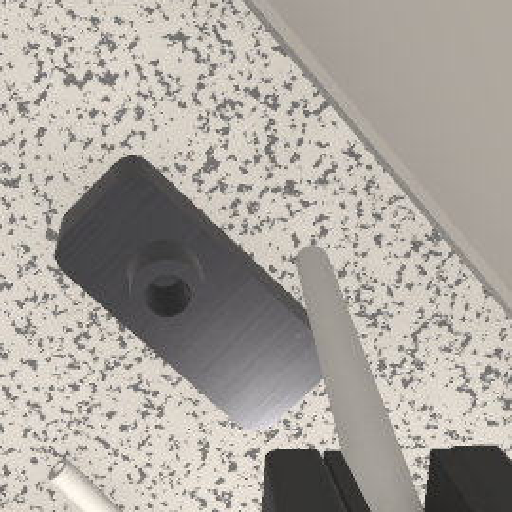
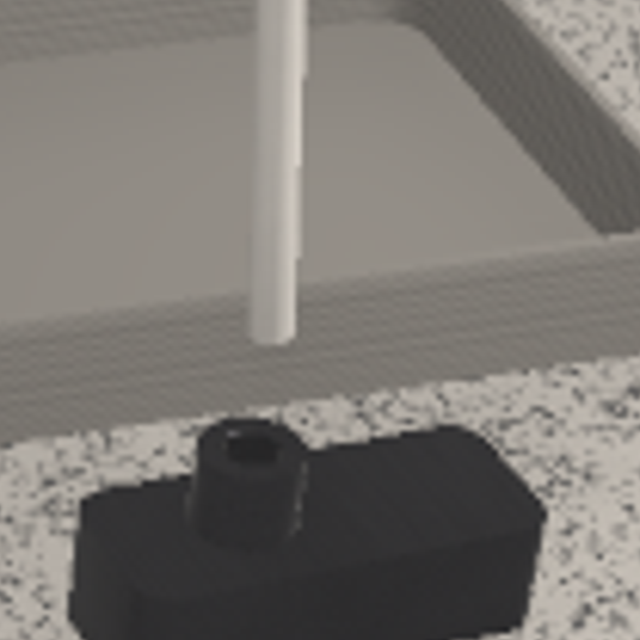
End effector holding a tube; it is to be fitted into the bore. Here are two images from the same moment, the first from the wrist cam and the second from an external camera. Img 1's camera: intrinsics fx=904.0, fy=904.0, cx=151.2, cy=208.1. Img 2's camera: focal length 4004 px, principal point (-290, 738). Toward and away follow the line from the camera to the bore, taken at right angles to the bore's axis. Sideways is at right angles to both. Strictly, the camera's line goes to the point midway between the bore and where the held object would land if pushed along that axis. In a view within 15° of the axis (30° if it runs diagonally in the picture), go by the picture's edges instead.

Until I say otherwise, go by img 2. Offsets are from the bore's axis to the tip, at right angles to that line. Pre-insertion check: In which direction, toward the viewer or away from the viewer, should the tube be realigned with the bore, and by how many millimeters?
Toward the viewer, 33.2 mm
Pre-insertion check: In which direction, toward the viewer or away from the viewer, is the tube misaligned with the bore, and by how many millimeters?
Away from the viewer, 33.2 mm
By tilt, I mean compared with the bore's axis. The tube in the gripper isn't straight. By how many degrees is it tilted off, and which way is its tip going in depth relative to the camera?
6°, tip away from the camera
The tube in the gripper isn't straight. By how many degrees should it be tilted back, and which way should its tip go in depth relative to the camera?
6°, tip toward the camera
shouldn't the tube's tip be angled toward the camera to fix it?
yes
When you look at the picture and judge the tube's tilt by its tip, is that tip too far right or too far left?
The tip is too far right.
